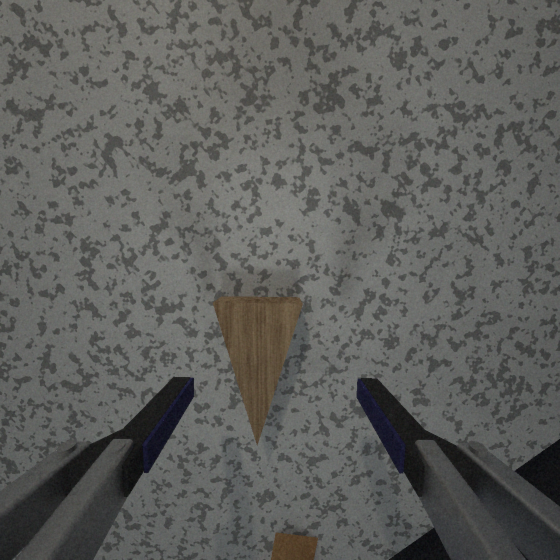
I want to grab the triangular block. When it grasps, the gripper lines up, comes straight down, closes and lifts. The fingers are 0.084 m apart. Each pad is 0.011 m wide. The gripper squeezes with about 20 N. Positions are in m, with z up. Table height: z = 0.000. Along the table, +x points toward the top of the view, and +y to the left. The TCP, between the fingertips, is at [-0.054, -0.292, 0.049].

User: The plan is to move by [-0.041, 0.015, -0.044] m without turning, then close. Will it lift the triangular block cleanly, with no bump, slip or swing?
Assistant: Yes
